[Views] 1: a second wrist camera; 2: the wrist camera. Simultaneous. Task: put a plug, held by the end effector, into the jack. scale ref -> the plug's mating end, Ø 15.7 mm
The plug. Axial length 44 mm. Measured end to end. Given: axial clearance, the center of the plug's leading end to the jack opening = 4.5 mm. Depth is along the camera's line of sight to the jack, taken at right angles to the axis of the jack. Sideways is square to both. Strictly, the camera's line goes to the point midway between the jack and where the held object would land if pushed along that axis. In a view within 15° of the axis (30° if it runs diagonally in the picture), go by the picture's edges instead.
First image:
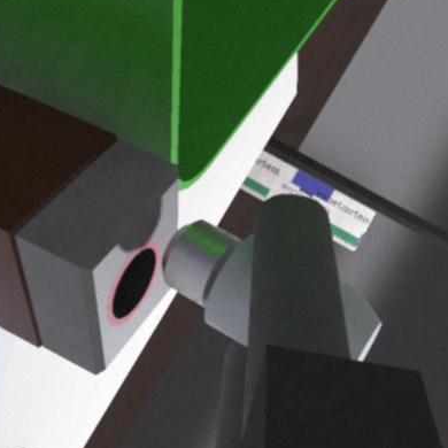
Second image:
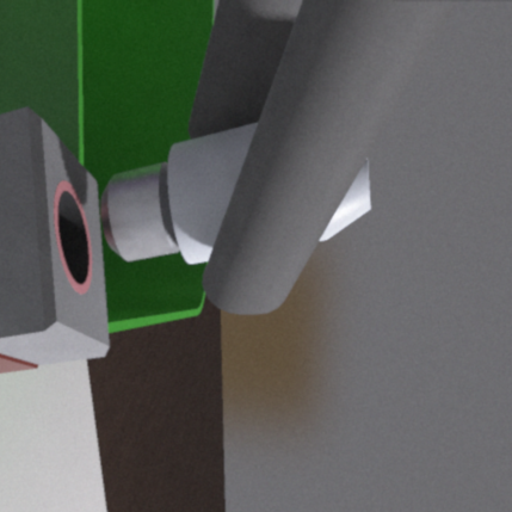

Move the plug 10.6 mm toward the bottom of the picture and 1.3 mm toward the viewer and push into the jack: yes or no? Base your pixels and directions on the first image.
No. Tilt the plug's back end 4.0° toward the top of the picture, pivoting on its tip. Then make that move, and guide it straight in.
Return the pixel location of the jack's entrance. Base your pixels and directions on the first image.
(134, 283)
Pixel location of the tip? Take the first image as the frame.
(177, 247)
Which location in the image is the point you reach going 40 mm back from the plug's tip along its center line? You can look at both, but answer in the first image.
(345, 342)
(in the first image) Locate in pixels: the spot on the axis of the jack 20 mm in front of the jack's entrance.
(218, 324)
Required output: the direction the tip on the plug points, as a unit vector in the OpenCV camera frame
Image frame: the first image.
[-0.84, -0.47, 0.26]
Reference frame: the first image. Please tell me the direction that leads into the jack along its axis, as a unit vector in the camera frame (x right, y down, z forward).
[-0.88, -0.41, 0.24]
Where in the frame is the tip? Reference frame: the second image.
(111, 220)
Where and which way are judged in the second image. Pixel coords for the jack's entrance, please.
(74, 238)
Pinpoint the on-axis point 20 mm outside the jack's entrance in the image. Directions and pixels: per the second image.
(185, 215)
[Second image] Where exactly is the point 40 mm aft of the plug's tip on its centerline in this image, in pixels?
(340, 171)
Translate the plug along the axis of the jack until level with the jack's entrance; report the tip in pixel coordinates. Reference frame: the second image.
(88, 225)
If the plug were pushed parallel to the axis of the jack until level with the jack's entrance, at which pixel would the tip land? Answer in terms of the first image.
(158, 239)
